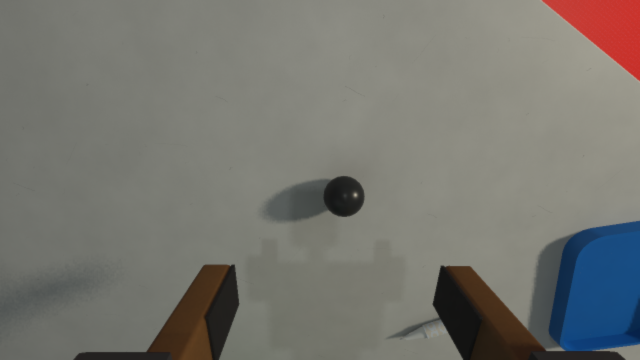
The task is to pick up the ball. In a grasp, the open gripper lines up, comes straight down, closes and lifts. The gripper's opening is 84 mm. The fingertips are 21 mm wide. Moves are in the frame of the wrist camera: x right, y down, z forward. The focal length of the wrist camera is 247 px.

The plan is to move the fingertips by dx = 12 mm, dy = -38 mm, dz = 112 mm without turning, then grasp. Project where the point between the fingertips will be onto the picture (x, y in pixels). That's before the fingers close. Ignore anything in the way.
(342, 187)

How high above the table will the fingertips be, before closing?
9 mm

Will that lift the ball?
Yes

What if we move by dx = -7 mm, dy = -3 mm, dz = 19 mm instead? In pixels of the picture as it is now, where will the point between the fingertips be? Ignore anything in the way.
(320, 262)

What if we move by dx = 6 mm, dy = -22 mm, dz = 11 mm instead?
(348, 227)

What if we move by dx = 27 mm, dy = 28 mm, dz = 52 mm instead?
(374, 293)

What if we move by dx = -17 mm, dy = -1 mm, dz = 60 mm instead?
(305, 245)

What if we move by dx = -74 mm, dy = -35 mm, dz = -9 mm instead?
(147, 203)

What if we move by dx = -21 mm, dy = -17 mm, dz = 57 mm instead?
(299, 220)

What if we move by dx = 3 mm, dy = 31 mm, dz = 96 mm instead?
(332, 272)

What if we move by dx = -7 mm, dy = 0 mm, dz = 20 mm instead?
(321, 268)
